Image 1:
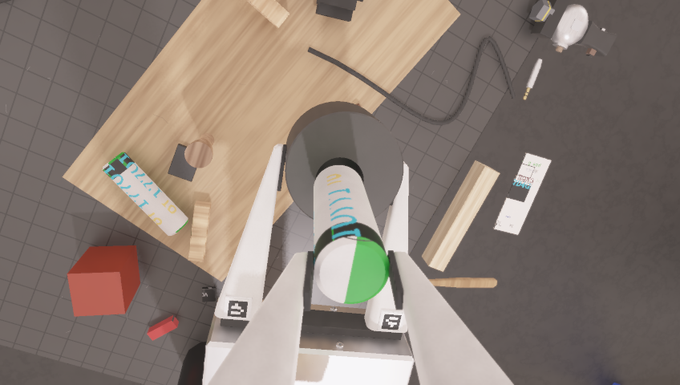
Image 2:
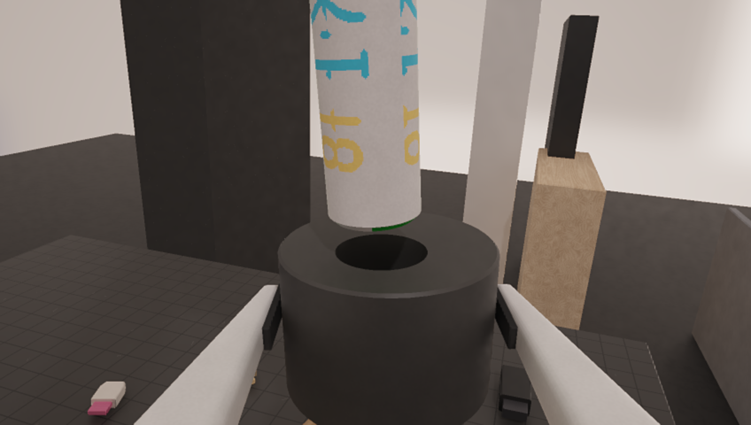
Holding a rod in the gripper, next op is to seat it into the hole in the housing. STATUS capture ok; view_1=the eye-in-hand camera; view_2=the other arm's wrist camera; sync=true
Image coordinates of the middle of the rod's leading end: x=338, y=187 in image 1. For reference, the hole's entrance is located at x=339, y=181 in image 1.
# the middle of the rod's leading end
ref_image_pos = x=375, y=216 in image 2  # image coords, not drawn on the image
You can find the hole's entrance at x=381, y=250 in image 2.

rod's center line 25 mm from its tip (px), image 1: x=340, y=203
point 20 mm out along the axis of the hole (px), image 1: x=343, y=191
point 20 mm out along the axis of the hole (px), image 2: x=381, y=187
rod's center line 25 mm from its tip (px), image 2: x=370, y=132
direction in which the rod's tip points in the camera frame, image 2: [0.05, 0.94, 0.34]
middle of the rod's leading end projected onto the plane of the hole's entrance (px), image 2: x=375, y=251
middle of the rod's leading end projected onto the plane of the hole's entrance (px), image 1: x=336, y=181
